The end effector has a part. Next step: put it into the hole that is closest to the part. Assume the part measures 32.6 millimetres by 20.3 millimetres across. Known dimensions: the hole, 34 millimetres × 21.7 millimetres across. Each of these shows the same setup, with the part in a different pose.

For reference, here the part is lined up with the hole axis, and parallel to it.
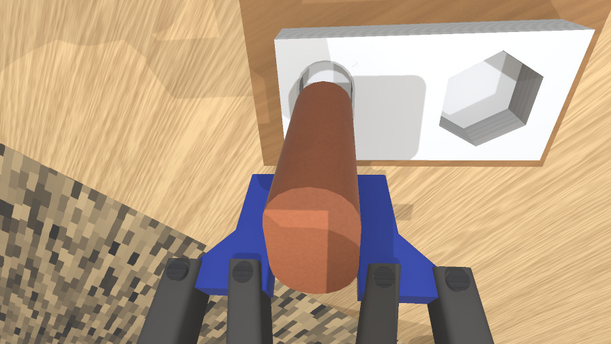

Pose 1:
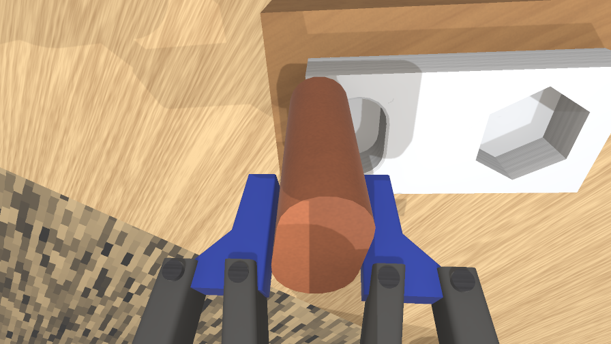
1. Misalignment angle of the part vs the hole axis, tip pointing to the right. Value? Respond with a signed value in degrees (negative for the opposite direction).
-2.4
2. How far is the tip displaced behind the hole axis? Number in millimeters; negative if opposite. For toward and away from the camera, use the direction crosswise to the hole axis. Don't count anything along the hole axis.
-11.9
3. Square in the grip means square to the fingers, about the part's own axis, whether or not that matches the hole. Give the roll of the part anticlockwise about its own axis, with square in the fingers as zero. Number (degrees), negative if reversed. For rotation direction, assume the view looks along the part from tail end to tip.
-12.2
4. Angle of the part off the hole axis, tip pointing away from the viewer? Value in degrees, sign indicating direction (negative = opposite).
-2.1
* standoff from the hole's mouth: 3.7 mm

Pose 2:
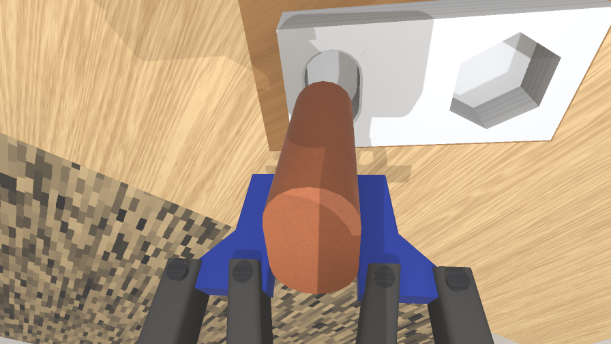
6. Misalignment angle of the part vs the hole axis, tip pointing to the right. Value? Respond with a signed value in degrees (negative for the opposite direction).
1.5
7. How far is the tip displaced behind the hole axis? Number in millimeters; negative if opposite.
2.8
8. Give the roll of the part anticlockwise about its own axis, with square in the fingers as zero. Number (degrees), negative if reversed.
0.0
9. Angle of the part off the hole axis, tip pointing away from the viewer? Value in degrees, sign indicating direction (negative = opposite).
7.9
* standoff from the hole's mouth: 17.7 mm

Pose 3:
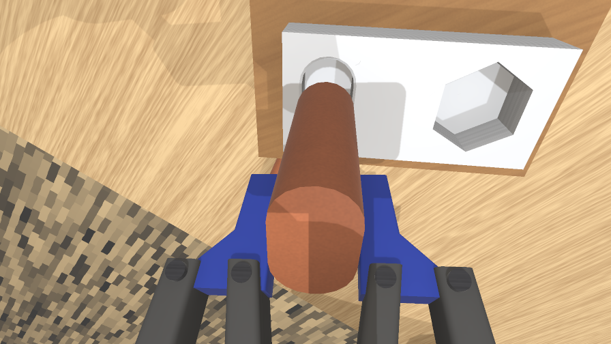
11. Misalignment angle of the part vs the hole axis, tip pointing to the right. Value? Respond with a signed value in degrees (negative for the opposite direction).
-0.1
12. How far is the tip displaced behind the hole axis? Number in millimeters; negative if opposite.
0.6
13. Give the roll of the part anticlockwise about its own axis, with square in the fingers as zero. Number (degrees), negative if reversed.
-4.9
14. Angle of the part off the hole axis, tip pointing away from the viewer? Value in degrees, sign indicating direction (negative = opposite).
0.0
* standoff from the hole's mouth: 23.7 mm

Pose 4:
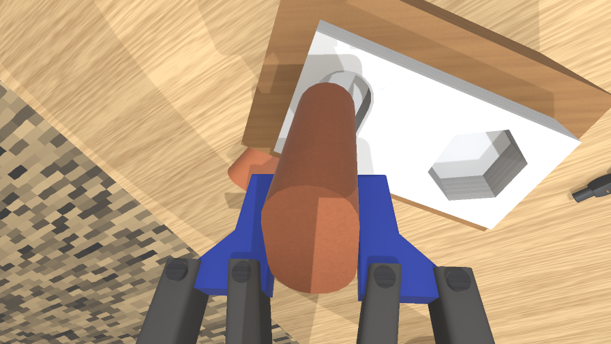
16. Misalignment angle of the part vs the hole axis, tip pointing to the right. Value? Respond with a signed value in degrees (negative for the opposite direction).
0.3
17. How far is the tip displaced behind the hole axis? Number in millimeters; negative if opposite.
-1.0
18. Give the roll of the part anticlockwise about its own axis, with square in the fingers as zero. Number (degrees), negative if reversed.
0.0
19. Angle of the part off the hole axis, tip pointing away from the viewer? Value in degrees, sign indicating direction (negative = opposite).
1.6
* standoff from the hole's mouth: 13.1 mm

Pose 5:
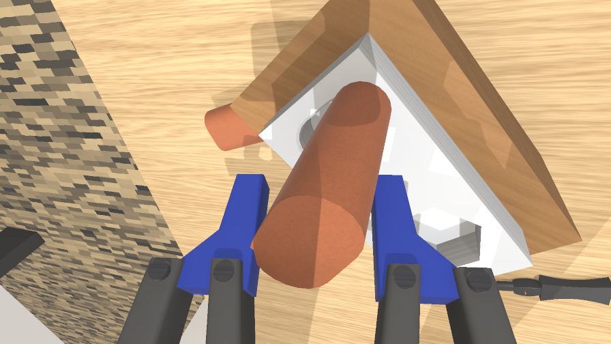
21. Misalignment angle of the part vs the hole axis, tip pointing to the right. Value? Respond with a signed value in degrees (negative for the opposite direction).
0.0
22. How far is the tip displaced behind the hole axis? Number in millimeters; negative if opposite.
-7.0
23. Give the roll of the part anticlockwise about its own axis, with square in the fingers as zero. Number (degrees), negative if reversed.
-30.4
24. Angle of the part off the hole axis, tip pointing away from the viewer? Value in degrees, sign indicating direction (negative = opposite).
0.0
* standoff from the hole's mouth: 0.1 mm

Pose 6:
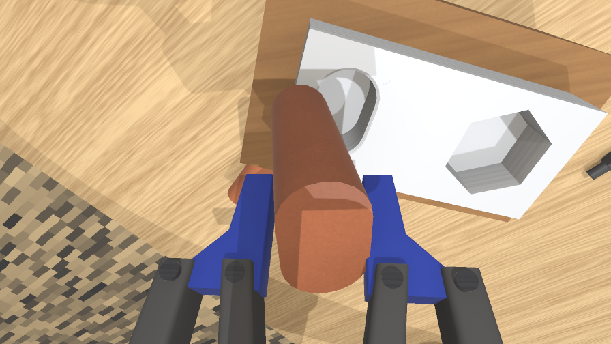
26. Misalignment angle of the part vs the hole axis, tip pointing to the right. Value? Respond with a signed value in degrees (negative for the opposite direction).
-7.2
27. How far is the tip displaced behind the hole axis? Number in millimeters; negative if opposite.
2.9
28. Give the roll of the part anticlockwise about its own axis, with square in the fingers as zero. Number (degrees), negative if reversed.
0.2
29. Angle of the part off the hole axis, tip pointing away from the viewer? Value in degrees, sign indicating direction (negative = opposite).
1.0
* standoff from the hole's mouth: 2.7 mm

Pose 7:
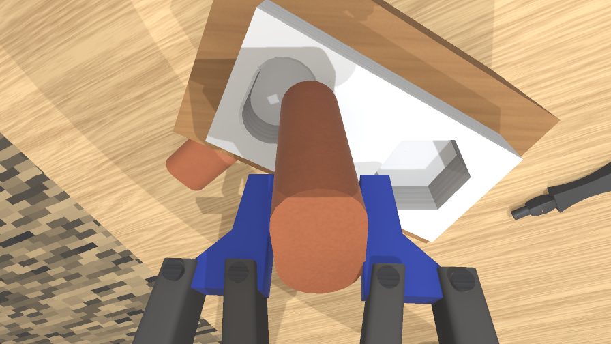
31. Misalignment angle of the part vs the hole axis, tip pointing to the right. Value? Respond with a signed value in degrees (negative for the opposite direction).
-4.4
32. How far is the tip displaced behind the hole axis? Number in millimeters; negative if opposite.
3.6
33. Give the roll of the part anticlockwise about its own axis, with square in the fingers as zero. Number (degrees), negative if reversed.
0.0
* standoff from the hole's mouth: 1.7 mm
